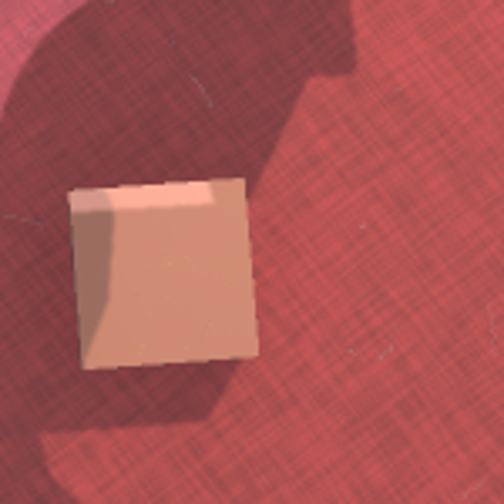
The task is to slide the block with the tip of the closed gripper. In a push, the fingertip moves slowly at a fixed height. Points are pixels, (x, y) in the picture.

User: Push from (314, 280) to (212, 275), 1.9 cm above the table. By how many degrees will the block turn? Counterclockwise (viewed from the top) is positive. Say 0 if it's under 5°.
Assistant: 0
